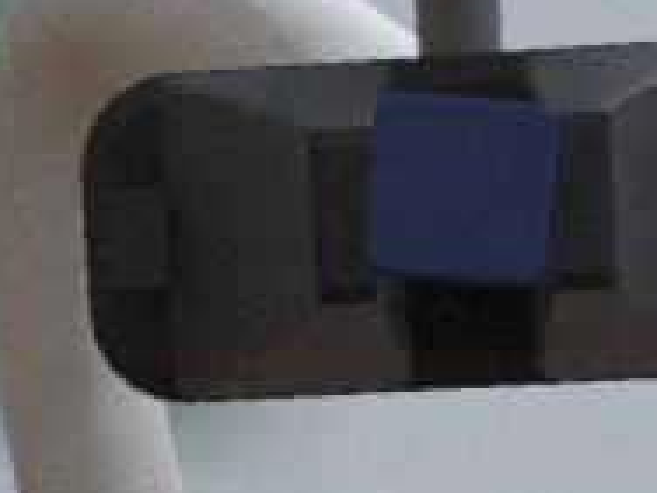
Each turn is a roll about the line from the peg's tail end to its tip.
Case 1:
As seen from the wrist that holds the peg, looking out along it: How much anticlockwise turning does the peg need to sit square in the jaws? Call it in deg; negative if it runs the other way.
-9
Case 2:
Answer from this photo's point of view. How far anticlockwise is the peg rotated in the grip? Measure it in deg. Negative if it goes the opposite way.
-9
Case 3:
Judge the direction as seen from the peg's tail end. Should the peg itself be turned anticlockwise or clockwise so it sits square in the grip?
clockwise
